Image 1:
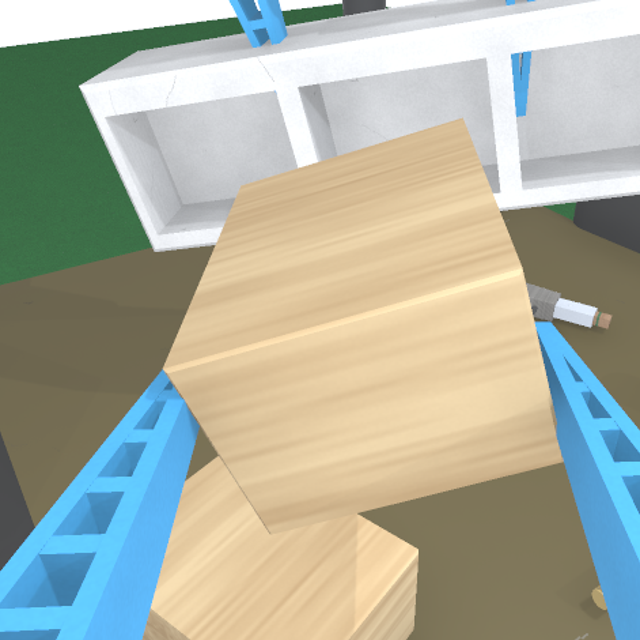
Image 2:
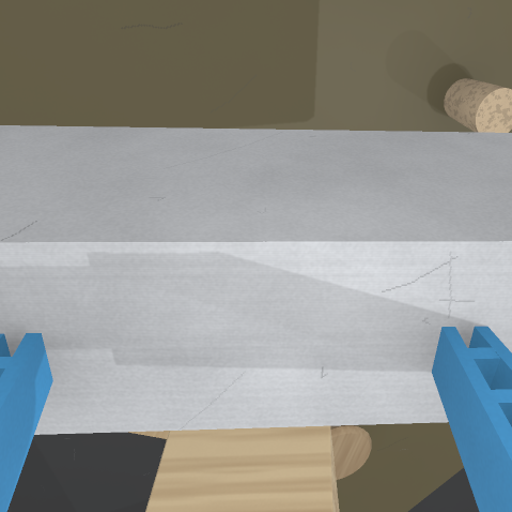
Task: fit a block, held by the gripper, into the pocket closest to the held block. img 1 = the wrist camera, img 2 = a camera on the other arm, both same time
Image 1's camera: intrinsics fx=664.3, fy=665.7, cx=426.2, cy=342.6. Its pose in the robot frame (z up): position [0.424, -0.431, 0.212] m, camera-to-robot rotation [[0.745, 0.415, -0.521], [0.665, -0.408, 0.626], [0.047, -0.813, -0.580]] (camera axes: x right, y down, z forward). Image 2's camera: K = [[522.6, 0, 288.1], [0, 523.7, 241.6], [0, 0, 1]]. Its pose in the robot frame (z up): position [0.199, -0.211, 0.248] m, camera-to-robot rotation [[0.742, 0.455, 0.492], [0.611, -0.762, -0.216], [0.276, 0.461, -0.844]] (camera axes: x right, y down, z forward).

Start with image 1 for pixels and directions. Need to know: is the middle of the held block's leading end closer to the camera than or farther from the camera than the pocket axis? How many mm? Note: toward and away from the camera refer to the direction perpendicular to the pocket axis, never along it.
2.5 mm farther
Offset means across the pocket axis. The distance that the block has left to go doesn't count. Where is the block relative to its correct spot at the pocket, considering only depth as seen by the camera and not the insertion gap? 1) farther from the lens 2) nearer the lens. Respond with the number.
1
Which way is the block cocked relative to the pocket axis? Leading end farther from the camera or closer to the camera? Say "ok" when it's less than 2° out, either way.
farther
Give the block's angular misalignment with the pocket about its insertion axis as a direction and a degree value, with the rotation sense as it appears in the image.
anticlockwise 6 deg
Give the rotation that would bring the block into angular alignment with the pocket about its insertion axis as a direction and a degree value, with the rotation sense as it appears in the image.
clockwise 6 deg
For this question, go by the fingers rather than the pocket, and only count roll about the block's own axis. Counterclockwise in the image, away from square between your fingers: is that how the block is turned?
Yes
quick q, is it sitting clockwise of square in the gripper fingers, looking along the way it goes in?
no
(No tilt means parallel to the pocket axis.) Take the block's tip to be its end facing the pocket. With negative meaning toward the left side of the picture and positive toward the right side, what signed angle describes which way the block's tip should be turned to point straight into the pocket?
+7°
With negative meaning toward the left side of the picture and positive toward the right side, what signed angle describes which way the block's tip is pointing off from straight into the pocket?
-7°
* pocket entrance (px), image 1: [402, 141]
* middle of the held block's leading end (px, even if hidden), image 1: [376, 225]
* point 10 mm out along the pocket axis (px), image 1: [399, 152]
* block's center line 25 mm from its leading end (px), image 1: [377, 269]
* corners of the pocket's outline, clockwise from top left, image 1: [297, 87], [486, 57], [500, 192], [331, 213]
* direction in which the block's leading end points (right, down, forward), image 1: [-0.07, -0.57, 0.82]
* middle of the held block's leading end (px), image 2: [242, 468]
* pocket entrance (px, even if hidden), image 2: [247, 336]
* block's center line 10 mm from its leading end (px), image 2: [246, 487]
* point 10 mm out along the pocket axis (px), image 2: [247, 364]
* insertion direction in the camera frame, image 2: [0.04, -0.87, -0.49]
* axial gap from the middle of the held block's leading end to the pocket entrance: 57.5 mm
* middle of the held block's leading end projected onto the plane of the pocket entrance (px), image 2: [241, 332]
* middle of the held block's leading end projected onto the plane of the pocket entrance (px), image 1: [398, 148]
